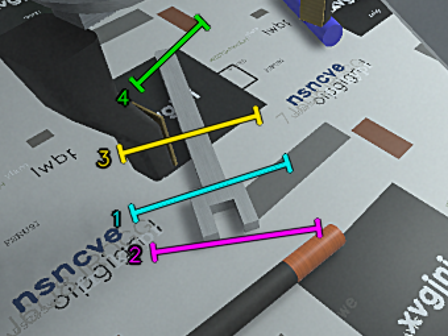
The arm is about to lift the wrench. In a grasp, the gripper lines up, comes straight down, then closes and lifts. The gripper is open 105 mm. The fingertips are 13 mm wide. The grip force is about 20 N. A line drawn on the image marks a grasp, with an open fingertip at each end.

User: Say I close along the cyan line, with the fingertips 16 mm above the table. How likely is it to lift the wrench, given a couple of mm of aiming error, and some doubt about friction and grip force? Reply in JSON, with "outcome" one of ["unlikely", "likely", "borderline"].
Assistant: {"outcome": "unlikely"}
